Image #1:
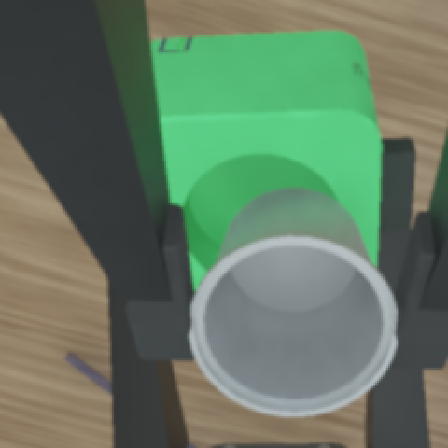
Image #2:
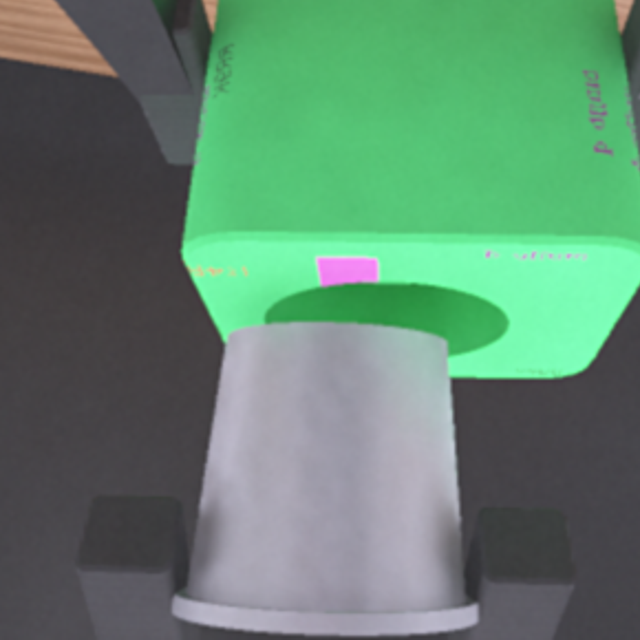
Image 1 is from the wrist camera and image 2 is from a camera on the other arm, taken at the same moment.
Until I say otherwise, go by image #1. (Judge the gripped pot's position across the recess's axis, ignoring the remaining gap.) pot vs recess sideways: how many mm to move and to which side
7.0 mm, left
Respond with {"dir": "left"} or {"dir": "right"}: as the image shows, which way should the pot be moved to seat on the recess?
{"dir": "left"}
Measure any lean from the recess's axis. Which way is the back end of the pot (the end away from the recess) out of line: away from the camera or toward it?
Toward it
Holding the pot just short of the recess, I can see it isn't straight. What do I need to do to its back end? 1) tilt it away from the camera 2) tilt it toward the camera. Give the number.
1
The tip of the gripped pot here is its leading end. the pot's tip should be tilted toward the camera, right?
yes
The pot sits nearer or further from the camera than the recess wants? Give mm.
Further, 3.9 mm.
